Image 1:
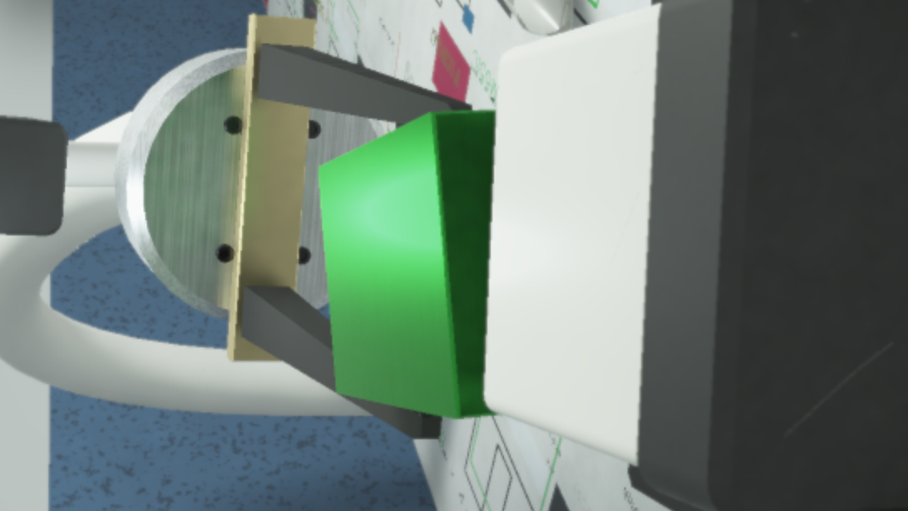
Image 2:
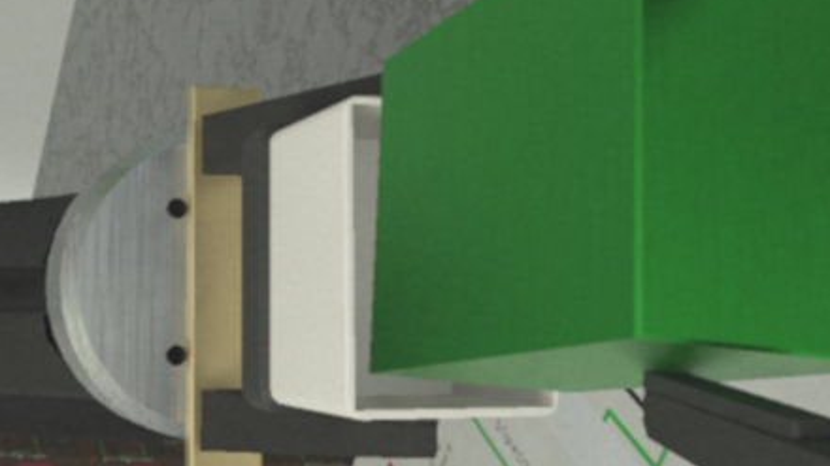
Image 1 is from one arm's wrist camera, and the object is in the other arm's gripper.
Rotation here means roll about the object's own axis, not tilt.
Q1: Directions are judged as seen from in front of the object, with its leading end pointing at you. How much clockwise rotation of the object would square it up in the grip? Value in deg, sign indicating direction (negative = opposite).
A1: 6
